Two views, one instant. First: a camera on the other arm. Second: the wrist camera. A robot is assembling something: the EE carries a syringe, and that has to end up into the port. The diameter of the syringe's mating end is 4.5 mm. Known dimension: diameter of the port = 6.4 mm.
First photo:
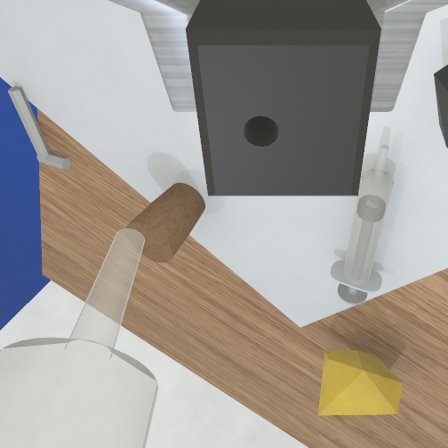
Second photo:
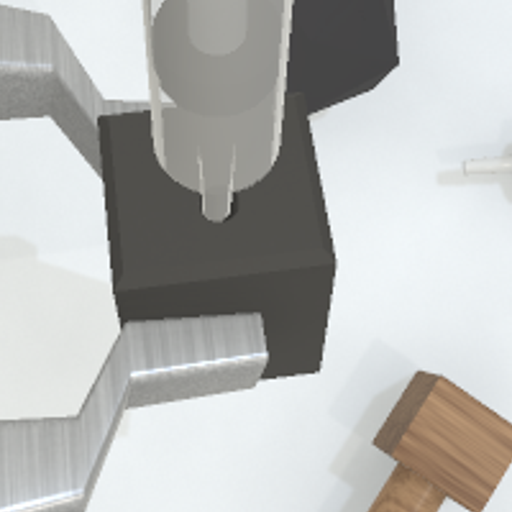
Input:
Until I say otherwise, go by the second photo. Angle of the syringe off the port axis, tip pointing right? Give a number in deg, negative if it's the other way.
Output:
-1.0
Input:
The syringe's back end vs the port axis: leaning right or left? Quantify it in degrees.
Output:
1.0° right
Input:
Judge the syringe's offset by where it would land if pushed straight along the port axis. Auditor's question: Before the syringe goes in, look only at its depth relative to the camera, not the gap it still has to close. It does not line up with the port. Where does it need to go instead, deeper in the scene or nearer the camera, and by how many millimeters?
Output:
Deeper in the scene, 15.5 mm
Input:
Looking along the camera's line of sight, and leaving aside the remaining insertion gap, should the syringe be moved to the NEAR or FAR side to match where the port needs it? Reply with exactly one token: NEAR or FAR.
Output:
FAR
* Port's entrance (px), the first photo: (261,131)
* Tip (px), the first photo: (130,238)
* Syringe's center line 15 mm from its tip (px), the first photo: (90,346)
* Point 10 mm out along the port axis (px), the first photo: (258,163)
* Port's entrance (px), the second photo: (219,203)
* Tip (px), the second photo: (216,209)
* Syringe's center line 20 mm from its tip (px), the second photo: (216,131)
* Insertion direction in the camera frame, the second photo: [0.01, 0.54, 0.84]
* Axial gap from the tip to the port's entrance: 29.1 mm
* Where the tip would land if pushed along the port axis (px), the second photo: (219,296)
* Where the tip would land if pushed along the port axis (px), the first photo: (174,122)
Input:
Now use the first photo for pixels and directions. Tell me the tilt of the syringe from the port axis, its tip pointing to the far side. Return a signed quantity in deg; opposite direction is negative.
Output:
-1.0
